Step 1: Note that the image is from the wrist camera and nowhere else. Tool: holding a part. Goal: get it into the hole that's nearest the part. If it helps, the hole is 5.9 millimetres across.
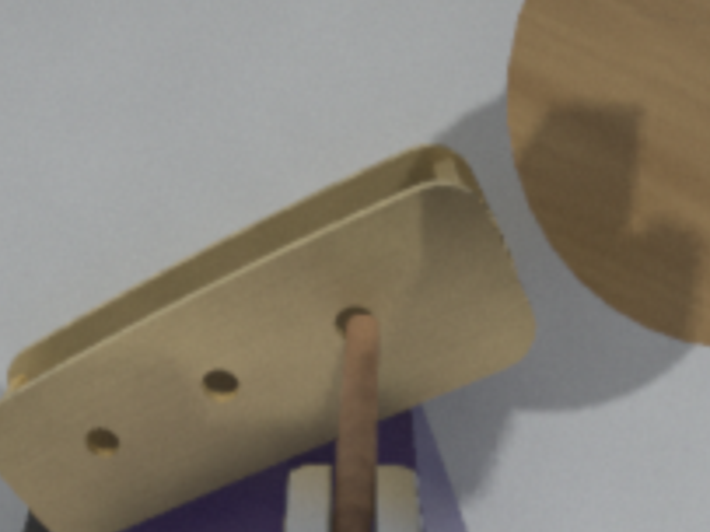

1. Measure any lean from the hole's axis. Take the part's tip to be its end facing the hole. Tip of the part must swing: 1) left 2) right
1

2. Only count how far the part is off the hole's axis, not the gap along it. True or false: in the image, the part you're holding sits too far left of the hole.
False

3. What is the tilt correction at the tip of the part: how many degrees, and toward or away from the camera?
12° away from the camera

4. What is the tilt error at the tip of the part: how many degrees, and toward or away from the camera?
12° toward the camera
